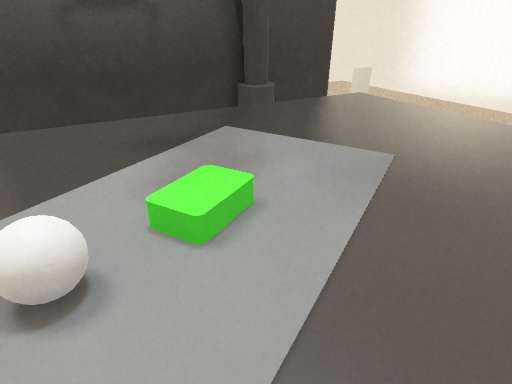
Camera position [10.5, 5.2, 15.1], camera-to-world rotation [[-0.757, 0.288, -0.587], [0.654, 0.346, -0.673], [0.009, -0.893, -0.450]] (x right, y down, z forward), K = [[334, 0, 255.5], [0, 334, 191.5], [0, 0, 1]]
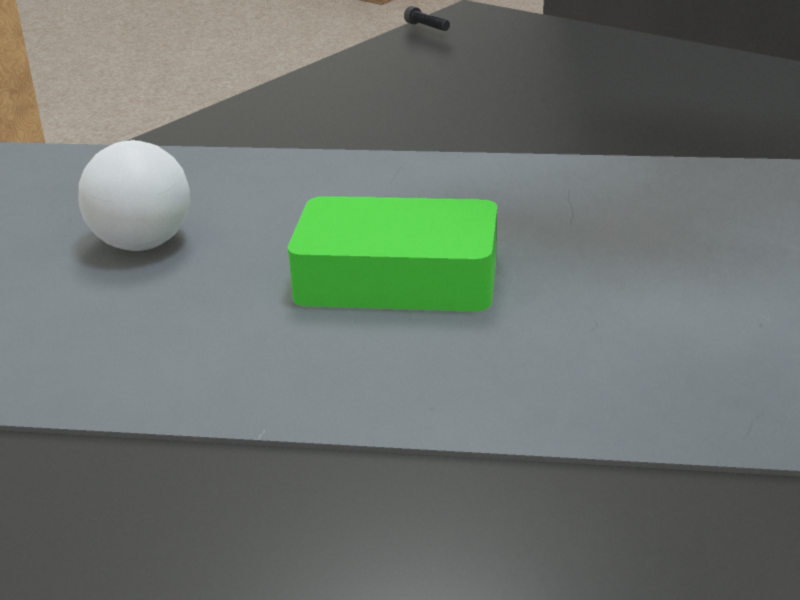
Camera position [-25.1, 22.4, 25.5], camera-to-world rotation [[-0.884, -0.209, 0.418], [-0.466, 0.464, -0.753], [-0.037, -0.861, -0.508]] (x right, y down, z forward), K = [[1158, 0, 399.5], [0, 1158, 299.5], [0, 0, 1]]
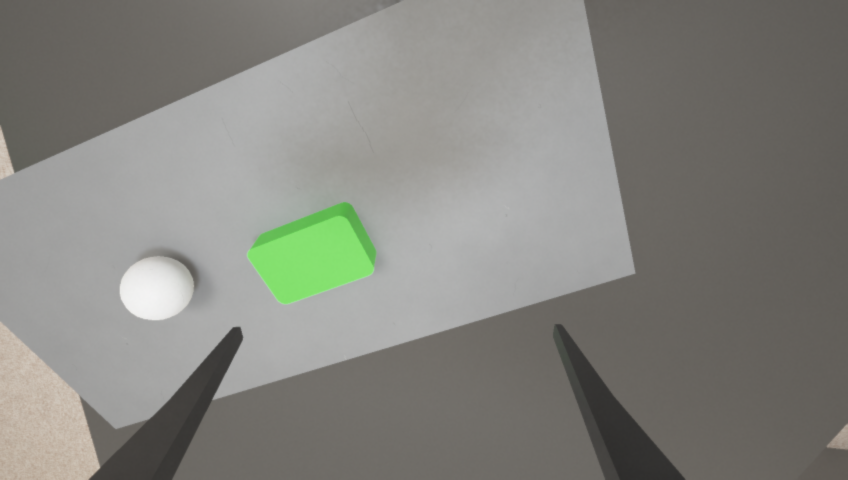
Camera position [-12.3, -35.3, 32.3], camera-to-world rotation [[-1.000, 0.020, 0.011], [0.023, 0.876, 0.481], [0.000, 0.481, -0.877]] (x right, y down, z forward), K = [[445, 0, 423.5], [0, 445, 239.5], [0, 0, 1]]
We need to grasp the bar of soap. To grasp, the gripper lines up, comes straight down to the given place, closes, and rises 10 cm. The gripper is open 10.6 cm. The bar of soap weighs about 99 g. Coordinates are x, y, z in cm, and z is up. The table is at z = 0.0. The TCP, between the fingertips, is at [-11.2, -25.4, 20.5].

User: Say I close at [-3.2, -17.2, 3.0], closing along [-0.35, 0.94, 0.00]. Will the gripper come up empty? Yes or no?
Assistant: Yes
